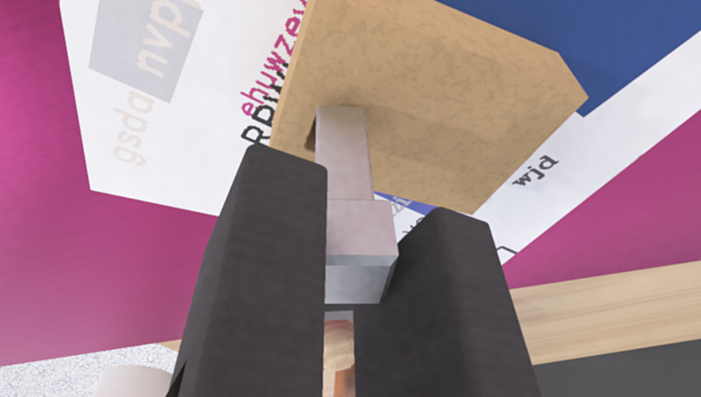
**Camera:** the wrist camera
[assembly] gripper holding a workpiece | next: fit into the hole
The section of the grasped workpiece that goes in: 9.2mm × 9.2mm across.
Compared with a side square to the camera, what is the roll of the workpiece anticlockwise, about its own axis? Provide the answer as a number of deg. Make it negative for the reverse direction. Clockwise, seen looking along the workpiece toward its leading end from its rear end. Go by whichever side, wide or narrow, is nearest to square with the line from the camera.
-5
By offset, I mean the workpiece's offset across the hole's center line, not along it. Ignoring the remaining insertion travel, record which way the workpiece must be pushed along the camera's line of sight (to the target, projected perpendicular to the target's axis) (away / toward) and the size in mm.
Away, 5.4 mm
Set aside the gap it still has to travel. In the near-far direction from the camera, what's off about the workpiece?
It's too near the camera.
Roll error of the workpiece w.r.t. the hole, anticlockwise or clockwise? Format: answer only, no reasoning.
Anticlockwise
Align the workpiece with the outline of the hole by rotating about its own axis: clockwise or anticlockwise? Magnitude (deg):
17° clockwise
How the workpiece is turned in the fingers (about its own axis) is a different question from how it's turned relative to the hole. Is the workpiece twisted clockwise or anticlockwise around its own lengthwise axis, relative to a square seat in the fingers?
Anticlockwise
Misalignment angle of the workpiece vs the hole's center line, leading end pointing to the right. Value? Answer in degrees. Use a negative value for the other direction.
-1
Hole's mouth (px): (334, 138)
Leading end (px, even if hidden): (339, 124)
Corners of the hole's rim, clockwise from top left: (317, 111), (366, 126), (348, 161), (303, 149)
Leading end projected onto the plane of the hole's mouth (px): (339, 117)
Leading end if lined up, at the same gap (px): (334, 145)
